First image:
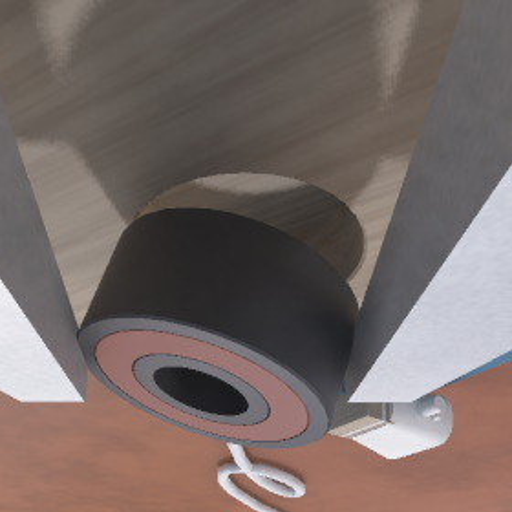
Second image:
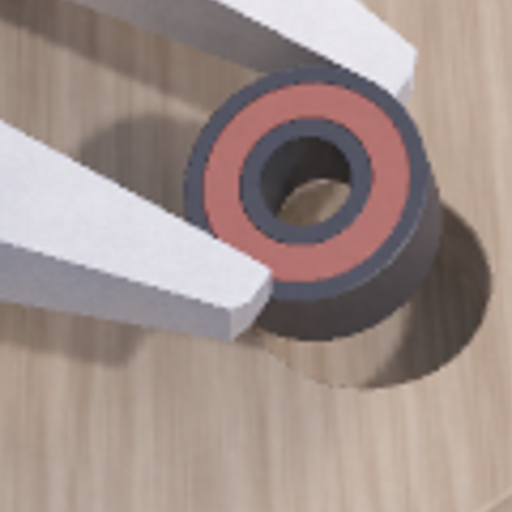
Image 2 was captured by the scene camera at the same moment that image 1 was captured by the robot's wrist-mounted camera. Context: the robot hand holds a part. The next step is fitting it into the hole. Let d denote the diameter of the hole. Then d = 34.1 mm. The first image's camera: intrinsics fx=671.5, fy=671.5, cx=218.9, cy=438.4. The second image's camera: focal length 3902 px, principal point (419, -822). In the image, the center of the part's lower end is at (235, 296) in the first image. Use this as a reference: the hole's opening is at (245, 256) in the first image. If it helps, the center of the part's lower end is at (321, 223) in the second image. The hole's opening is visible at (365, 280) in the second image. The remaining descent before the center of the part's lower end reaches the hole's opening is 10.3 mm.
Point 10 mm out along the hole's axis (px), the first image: (244, 317)
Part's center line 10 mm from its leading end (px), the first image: (211, 361)
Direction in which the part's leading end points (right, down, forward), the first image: [0.31, -0.90, 0.32]
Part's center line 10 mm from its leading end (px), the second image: (310, 194)
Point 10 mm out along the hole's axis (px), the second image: (366, 236)
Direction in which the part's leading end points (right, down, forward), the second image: [0.13, 0.61, 0.78]
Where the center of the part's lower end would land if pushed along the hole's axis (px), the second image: (321, 269)
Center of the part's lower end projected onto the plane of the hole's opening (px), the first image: (237, 229)
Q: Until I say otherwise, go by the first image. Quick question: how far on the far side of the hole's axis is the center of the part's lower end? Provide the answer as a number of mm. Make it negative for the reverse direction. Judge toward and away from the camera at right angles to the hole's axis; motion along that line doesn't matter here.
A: -6.2
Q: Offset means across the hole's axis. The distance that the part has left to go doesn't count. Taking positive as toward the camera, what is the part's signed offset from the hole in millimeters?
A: +6.2 mm
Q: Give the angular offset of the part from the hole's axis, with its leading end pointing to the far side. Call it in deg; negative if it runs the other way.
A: 1
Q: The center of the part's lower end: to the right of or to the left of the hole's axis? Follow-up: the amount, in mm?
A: Left, 1.2 mm
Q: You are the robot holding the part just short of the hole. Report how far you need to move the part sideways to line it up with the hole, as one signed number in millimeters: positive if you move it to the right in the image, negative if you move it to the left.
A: +1.2 mm
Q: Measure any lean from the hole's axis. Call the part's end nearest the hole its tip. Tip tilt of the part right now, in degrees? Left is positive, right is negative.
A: -16°
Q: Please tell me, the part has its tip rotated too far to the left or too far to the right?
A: Too far to the right.
